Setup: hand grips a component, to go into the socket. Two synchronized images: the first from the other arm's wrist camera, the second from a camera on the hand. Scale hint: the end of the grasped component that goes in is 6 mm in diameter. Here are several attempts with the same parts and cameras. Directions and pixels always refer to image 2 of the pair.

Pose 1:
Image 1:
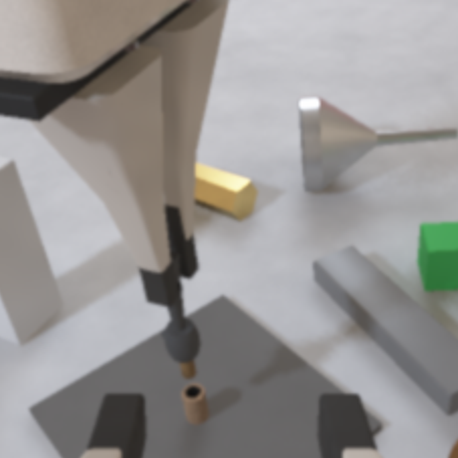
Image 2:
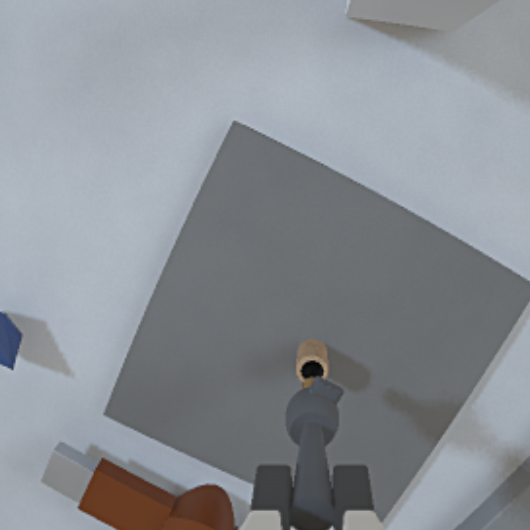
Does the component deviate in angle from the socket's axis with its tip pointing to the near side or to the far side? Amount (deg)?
0 deg
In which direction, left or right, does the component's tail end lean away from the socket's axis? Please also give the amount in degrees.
0 deg
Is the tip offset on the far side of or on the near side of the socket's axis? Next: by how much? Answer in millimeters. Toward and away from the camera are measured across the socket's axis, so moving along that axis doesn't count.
0.0 mm
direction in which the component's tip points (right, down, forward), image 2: [0.00, -0.36, 0.93]

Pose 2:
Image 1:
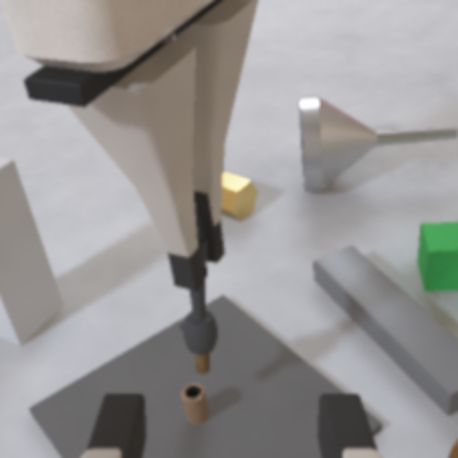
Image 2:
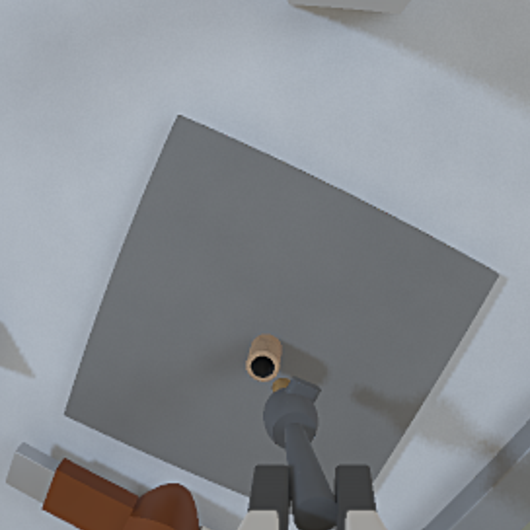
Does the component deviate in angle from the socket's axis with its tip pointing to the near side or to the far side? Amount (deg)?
2 deg to the far side
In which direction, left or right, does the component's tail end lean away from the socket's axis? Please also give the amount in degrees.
9 deg right
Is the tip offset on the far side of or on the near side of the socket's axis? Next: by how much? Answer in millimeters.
1.7 mm to the far side
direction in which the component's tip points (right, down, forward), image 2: [-0.15, -0.36, 0.92]

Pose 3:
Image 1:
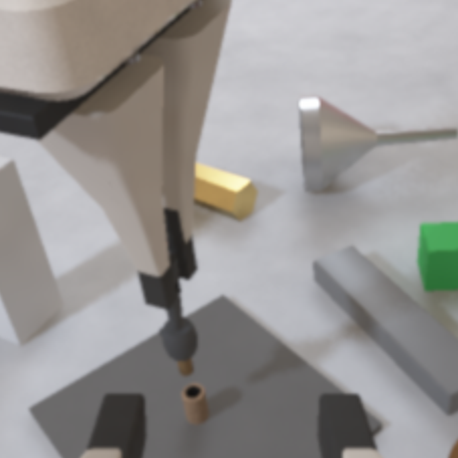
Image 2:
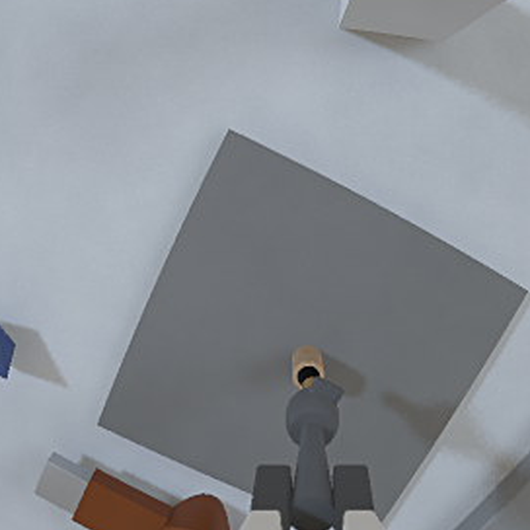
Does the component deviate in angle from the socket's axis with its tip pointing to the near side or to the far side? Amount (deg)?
2 deg to the near side
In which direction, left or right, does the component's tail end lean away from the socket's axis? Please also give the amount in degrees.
2 deg left
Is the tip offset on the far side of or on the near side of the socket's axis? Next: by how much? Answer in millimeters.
1.5 mm to the near side
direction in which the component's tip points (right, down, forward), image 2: [0.00, -0.36, 0.93]

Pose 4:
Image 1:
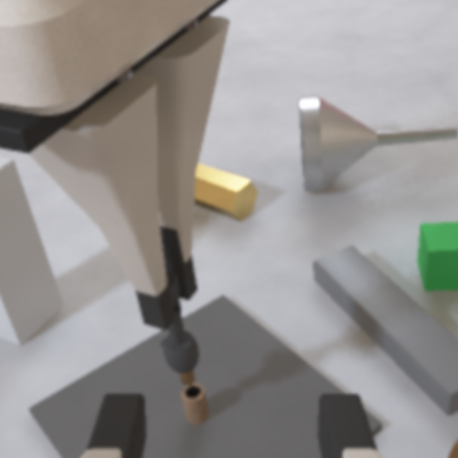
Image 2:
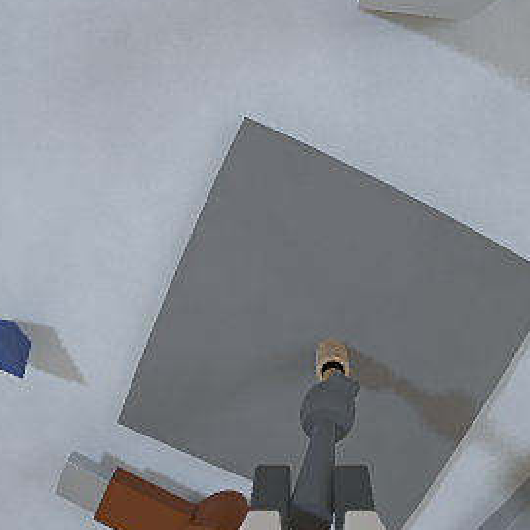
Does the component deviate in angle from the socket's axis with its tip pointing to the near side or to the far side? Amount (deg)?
3 deg to the near side
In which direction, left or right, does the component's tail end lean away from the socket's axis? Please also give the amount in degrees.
6 deg left
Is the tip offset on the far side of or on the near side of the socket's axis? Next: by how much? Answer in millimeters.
1.2 mm to the near side
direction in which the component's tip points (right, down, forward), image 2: [0.11, -0.42, 0.90]

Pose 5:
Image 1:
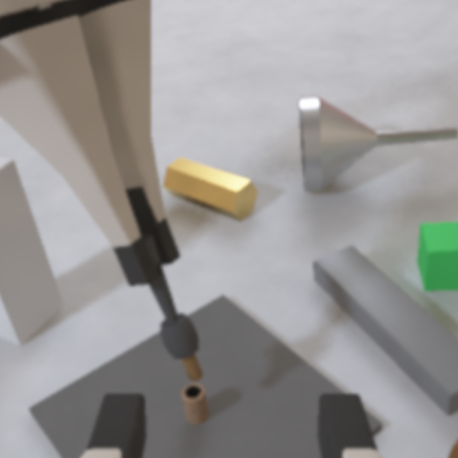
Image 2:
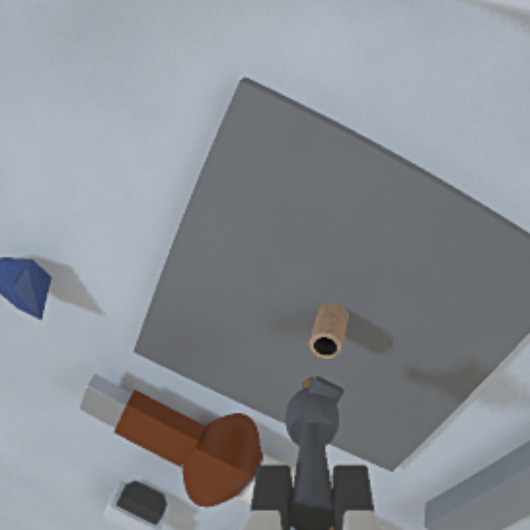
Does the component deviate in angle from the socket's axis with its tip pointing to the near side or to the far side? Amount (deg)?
21 deg to the far side
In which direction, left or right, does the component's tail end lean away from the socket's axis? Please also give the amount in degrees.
6 deg right
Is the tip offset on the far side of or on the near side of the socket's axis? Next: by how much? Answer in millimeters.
4.8 mm to the far side
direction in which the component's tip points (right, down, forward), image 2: [0.00, -0.36, 0.93]
